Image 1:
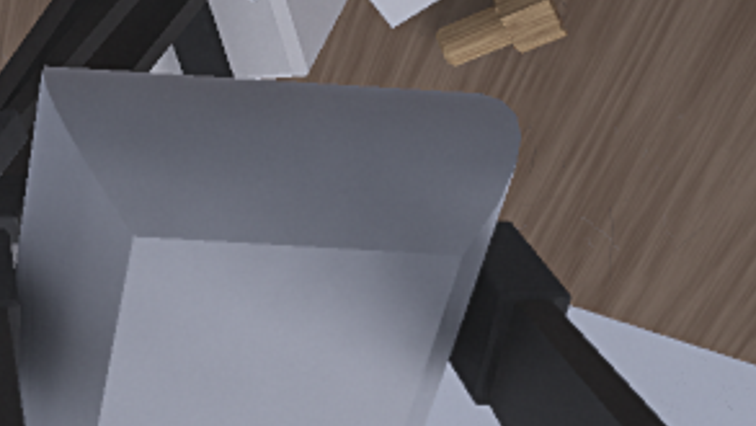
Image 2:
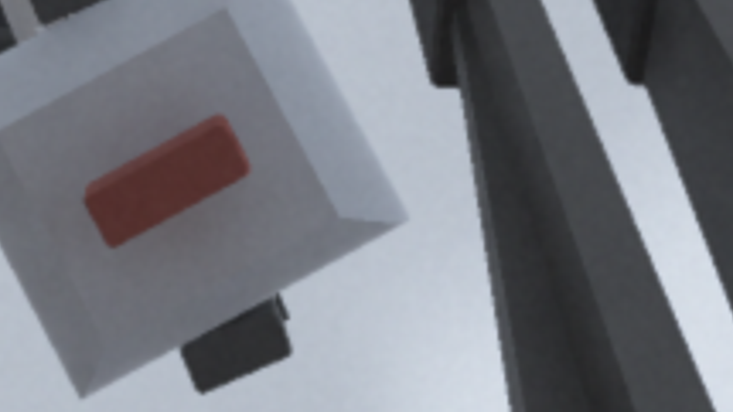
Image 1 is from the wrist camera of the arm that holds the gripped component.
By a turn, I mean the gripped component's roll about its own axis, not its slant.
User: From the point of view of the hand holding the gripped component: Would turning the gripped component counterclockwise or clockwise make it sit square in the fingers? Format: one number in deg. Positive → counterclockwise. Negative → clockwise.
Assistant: +5.0
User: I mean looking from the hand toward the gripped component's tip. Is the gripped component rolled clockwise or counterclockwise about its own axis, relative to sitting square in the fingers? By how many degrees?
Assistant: 5.0 degrees clockwise
